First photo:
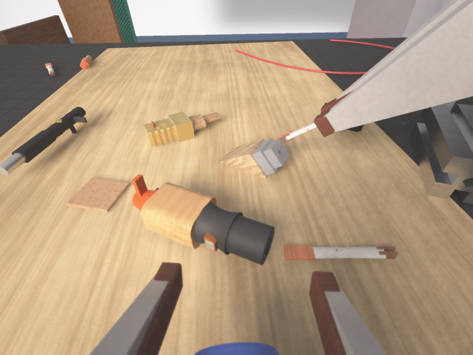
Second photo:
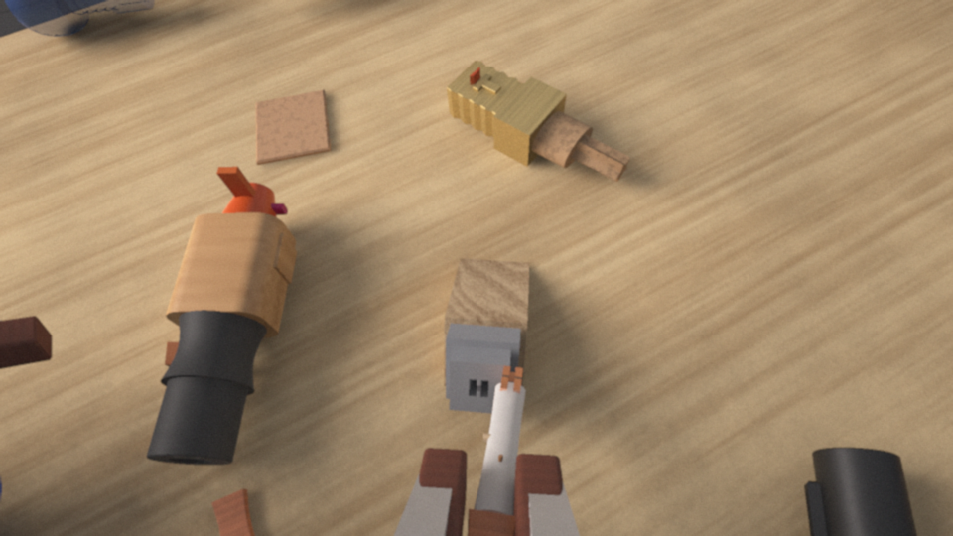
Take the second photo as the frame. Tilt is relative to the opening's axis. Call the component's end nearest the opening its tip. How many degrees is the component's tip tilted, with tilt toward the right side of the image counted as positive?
2°
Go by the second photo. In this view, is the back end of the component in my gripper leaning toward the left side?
Yes
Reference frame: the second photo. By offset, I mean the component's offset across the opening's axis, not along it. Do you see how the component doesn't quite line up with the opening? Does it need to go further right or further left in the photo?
It needs to go further left.
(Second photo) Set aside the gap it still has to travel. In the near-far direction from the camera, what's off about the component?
It's too near the camera.
